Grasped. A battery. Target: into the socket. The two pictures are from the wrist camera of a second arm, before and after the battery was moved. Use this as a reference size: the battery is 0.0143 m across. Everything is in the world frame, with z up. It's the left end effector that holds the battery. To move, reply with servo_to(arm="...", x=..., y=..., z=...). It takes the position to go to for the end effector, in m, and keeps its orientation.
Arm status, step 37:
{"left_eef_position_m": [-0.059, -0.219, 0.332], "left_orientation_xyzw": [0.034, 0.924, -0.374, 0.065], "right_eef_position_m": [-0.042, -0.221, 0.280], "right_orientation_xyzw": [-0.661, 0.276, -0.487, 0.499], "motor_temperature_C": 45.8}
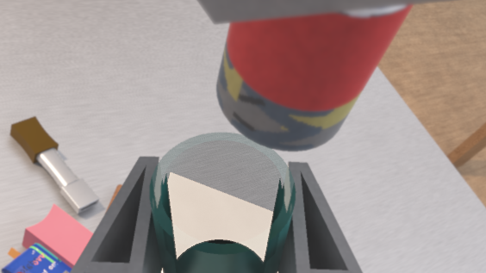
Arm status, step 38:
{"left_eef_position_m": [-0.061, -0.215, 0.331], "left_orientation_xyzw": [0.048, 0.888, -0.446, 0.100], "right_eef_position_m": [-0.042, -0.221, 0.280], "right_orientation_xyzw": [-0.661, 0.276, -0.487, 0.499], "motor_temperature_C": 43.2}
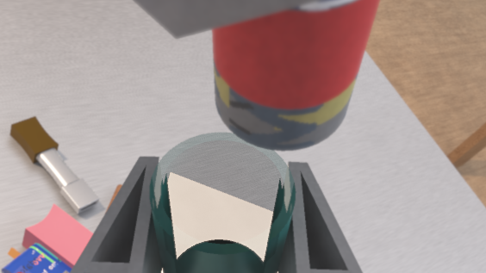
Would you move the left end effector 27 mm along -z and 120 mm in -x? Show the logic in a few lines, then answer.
Now at [-0.061, -0.215, 0.331]
Move by [-0.120, 0.000, -0.027]
x: -0.061 - 0.120 = -0.181
y: -0.215 + 0.000 = -0.215
z: 0.331 - 0.027 = 0.304
So: servo_to(arm="left", x=-0.181, y=-0.215, z=0.304)
